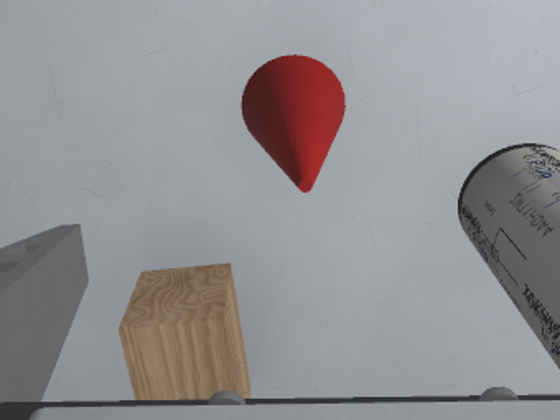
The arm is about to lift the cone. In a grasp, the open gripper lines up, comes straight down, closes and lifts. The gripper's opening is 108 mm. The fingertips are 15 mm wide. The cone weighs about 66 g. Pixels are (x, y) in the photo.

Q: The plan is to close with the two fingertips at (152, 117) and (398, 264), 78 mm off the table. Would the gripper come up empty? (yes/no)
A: yes
